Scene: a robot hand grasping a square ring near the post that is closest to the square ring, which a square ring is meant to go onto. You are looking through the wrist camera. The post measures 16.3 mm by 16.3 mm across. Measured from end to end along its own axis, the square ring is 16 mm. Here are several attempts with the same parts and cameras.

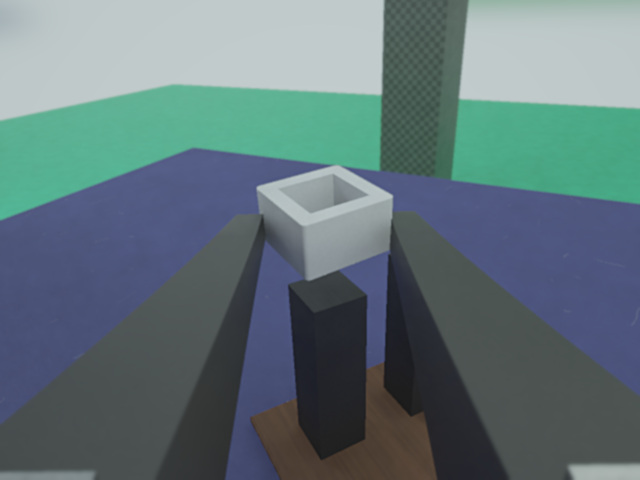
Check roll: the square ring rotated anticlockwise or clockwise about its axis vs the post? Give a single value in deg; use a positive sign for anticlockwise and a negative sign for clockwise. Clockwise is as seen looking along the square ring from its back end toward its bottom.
3
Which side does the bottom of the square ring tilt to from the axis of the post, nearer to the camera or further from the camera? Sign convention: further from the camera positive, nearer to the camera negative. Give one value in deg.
4
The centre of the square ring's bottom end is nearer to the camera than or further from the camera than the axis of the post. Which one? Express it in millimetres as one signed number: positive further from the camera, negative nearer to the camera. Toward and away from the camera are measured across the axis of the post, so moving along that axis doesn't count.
5
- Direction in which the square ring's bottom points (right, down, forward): [0.04, 0.86, 0.51]

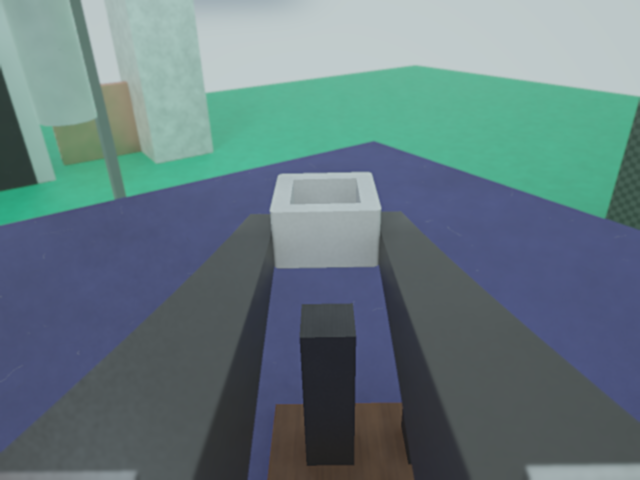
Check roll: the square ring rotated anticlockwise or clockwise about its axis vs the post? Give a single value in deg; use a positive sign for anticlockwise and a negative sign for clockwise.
0
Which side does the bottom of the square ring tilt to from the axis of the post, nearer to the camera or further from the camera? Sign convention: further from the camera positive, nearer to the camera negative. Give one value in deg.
0
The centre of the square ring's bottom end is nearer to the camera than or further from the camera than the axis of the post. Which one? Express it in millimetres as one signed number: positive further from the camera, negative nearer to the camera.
0
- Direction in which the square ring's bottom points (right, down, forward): [0.02, 0.88, 0.47]

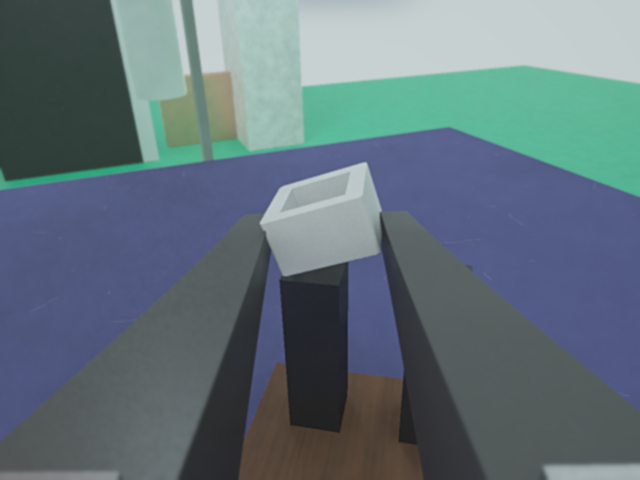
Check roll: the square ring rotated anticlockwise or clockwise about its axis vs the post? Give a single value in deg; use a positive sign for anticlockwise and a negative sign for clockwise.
5
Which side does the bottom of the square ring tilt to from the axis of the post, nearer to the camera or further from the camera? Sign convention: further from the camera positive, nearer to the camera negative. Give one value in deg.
-3
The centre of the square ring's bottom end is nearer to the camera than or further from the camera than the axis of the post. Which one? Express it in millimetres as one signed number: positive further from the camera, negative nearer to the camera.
1
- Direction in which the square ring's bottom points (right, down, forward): [0.33, 0.86, 0.39]

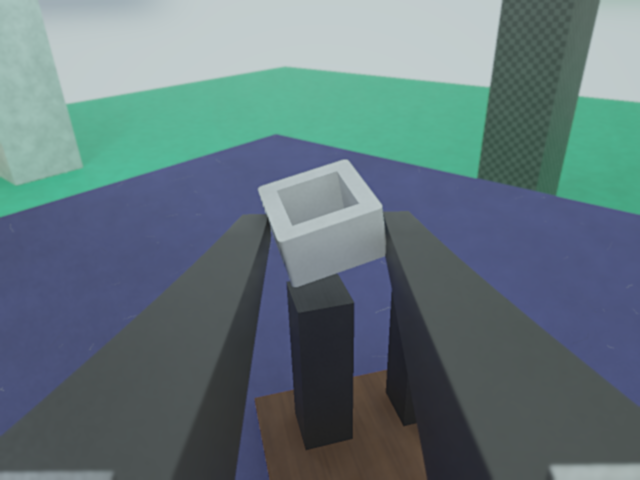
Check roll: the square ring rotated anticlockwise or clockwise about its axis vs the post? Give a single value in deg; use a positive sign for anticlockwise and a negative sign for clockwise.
1
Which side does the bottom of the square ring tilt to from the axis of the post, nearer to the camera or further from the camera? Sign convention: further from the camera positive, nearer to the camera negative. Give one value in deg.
12
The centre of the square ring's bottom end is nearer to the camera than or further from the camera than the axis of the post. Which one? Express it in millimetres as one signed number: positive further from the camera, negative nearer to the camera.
1
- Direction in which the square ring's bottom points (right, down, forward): [0.18, 0.75, 0.63]

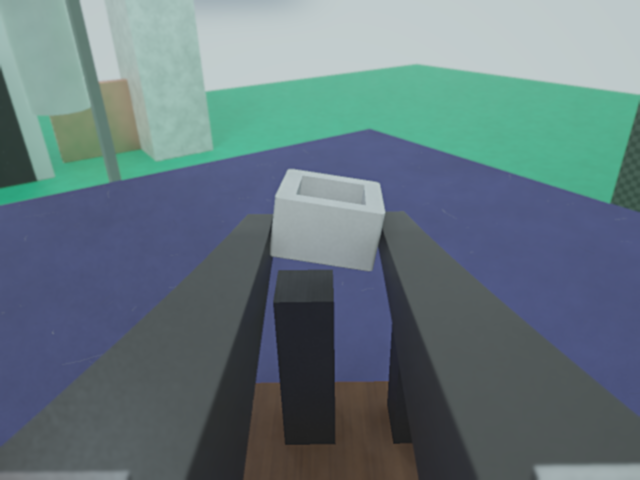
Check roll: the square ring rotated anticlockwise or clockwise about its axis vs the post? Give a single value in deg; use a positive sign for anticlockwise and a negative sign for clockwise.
-4
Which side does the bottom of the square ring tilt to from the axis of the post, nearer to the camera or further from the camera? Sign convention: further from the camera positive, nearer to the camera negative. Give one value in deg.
-4
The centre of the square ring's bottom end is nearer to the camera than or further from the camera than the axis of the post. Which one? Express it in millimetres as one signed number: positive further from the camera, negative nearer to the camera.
3
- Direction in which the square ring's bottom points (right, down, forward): [-0.14, 0.91, 0.40]

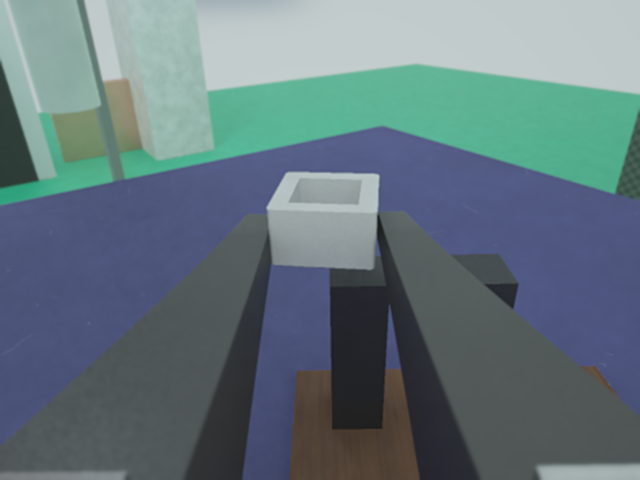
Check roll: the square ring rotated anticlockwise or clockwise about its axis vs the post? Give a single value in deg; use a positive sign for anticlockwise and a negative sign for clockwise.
-7
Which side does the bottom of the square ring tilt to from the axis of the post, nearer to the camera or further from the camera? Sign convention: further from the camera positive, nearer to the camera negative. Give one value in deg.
0
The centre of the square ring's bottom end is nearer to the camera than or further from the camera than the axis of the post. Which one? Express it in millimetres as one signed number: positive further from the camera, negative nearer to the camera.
-1
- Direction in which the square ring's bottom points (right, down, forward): [0.02, 0.88, 0.47]

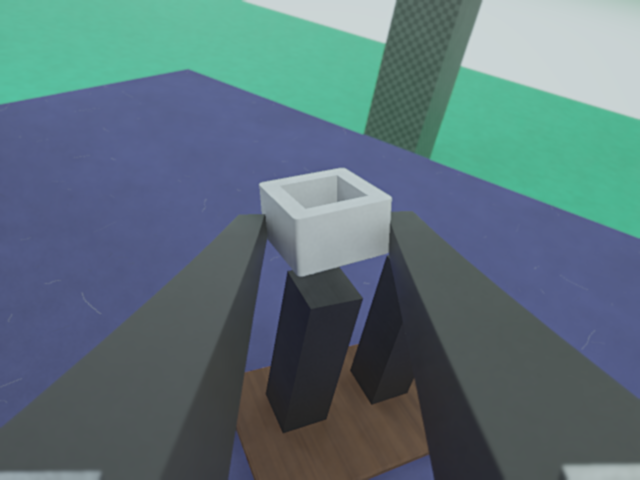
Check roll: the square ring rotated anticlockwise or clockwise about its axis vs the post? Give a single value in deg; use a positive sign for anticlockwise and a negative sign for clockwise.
-1
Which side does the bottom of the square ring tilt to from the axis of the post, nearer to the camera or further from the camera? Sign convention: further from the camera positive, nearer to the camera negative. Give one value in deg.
-5
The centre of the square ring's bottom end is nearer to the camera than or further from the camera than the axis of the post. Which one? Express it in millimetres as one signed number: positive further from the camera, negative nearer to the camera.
4
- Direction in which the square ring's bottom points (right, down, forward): [0.02, 0.88, 0.47]

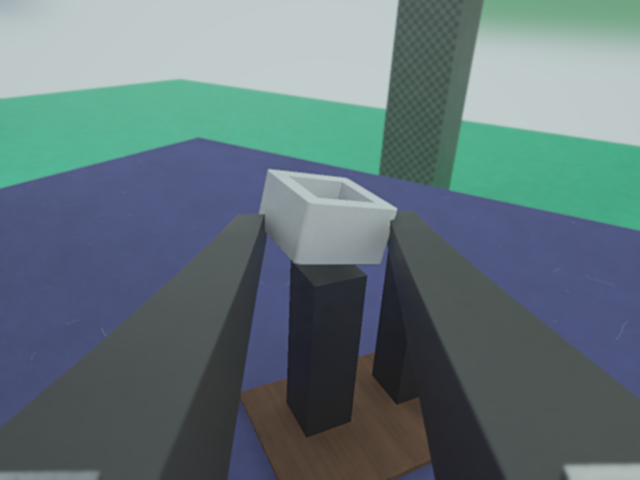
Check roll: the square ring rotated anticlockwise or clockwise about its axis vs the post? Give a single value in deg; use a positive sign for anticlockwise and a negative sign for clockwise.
1
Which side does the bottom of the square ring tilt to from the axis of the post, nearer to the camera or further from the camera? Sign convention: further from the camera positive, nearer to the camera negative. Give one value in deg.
-6
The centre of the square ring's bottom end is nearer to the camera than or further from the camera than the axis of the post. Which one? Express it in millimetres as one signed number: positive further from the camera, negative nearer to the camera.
-2
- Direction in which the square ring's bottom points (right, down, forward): [-0.23, 0.91, 0.34]
